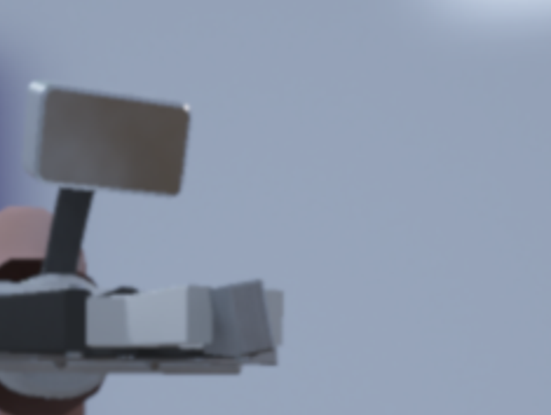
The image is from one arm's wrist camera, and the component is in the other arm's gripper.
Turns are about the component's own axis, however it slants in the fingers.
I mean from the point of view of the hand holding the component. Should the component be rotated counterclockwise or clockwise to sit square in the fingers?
Counterclockwise
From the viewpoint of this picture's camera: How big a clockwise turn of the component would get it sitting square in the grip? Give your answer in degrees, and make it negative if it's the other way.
13
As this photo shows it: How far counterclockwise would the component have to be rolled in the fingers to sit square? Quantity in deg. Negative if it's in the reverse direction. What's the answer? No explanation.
-13
